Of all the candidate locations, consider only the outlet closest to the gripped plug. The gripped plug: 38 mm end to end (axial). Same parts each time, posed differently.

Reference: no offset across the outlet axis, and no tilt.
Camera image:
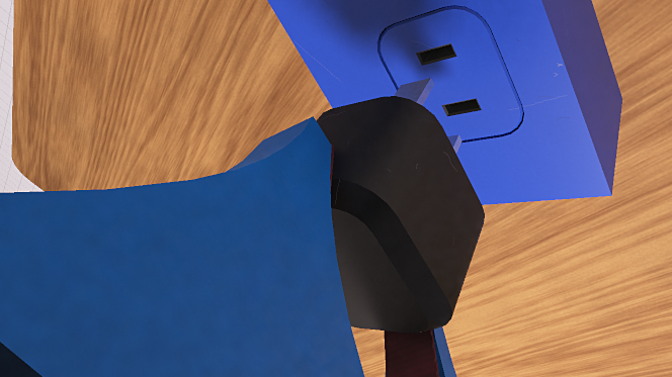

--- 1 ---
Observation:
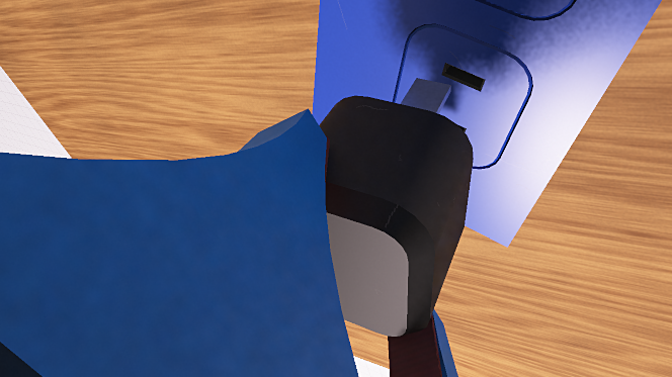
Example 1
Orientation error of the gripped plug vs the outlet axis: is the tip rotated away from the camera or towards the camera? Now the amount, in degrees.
Away, 3.5 degrees
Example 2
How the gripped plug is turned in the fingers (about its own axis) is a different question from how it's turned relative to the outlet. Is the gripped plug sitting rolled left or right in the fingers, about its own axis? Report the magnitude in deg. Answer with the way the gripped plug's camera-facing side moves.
Right, 27.7 degrees
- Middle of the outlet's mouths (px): (454, 102)
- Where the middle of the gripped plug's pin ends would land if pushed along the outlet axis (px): (442, 97)

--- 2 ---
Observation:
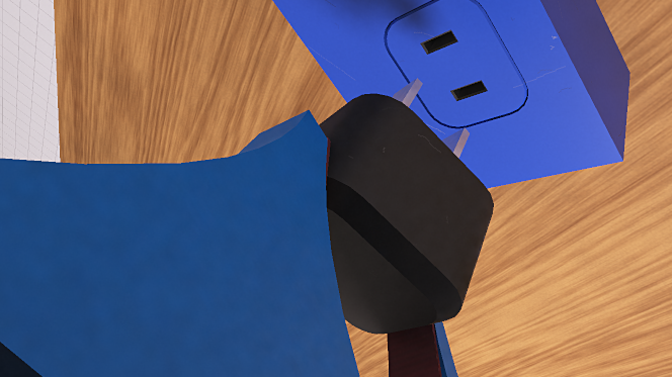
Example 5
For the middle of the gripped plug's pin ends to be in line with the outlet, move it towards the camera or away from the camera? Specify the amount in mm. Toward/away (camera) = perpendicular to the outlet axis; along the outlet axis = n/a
Away, 1.6 mm
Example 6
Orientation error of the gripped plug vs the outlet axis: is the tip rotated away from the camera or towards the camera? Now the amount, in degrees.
Towards, 0.2 degrees
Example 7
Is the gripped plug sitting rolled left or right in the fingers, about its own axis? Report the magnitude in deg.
Left, 19.2 degrees
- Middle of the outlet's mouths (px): (454, 67)
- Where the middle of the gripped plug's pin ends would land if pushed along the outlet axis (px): (458, 62)

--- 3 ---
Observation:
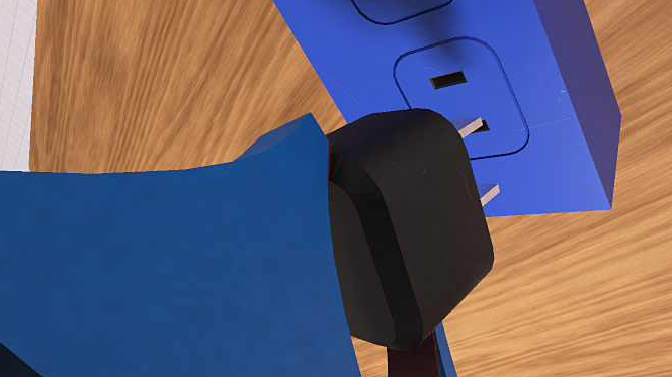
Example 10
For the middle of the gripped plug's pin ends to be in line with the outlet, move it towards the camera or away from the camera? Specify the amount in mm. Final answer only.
Away, 4.5 mm
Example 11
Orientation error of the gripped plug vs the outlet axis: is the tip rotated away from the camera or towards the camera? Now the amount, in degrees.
Away, 6.8 degrees
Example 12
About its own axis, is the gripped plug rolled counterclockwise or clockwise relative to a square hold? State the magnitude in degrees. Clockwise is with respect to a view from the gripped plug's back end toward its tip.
Counterclockwise, 1.8 degrees
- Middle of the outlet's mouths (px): (459, 104)
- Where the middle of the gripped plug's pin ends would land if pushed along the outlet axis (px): (497, 101)
